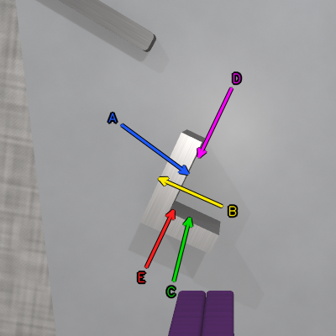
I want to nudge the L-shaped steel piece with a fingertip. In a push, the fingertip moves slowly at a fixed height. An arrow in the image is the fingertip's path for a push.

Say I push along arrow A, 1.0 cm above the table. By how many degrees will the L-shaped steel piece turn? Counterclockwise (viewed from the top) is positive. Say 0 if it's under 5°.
-29
